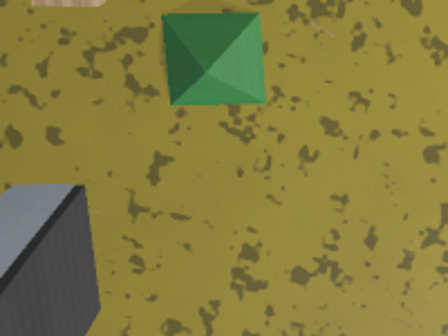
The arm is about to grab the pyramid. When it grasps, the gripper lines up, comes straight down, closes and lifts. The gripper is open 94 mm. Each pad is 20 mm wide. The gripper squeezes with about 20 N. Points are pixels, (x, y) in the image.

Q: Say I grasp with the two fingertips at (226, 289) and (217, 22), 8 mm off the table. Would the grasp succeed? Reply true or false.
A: false
